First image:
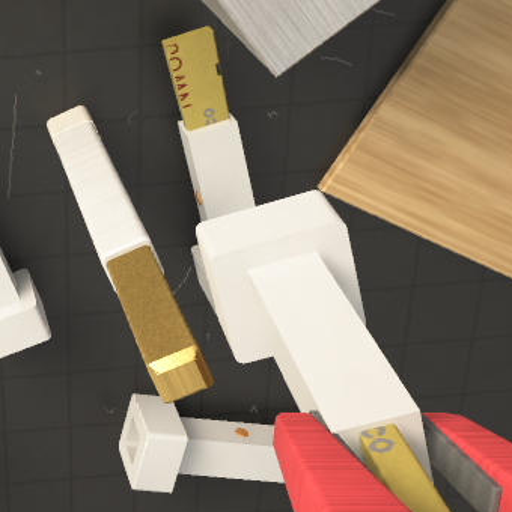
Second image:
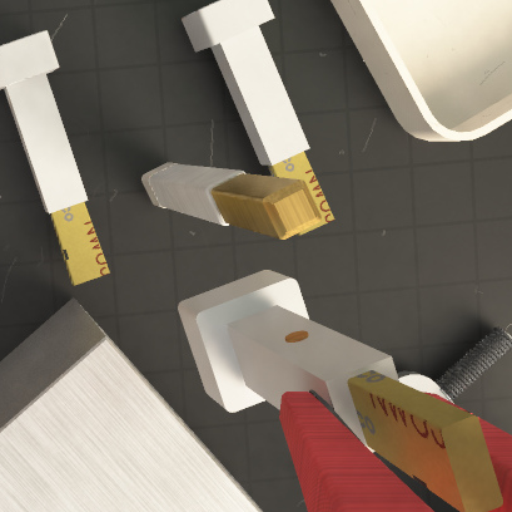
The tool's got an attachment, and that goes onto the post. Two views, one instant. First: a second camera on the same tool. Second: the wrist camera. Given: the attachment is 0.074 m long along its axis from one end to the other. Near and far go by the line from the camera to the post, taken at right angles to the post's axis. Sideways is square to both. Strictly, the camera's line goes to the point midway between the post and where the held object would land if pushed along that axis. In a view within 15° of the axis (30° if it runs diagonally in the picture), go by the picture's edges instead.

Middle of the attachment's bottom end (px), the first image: [269, 259]
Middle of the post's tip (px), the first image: [182, 380]
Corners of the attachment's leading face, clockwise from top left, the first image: [193, 223], [321, 186], [343, 294], [220, 327]
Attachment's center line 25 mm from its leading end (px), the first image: [317, 344]
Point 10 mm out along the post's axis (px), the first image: [198, 416]
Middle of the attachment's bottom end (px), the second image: [238, 332]
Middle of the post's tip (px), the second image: [295, 210]
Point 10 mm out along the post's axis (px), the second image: [315, 214]
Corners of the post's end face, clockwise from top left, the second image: [271, 202], [303, 186], [318, 218], [286, 234]
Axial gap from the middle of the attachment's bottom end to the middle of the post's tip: 0.9 mm
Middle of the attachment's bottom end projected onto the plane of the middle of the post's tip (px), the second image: [237, 331]
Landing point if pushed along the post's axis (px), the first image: [267, 256]

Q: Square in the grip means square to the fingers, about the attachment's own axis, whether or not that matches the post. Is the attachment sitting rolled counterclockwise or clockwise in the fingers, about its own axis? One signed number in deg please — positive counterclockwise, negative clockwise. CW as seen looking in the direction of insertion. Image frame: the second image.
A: 20.4

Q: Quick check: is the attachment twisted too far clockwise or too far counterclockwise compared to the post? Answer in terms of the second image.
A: clockwise

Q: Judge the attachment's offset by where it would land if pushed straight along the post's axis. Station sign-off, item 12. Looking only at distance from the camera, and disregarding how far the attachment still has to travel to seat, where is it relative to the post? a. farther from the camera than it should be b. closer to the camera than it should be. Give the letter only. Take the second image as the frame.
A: b

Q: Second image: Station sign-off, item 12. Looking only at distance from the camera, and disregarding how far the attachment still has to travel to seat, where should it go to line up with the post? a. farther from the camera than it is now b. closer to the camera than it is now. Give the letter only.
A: a

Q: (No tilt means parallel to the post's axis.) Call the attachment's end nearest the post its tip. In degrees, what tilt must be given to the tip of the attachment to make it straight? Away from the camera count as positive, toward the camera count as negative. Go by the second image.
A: +3.3°

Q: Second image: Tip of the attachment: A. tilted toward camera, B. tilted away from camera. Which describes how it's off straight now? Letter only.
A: A

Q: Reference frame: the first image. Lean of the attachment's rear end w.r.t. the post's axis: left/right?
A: Left

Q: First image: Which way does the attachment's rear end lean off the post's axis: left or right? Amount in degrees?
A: 2.6° left

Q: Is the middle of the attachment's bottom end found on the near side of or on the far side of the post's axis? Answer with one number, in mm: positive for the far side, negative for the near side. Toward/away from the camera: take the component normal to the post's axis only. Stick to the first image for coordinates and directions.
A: -14.8

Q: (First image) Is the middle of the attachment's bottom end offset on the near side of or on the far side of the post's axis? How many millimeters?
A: 14.8 mm to the near side
